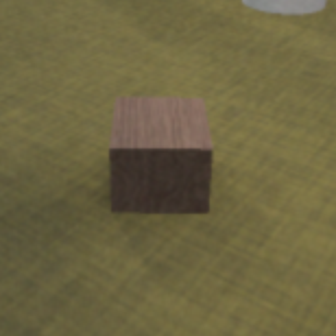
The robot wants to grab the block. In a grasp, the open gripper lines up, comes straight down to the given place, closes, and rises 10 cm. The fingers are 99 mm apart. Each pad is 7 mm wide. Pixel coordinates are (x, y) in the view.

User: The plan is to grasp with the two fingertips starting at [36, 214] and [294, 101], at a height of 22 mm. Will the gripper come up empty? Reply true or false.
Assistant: true
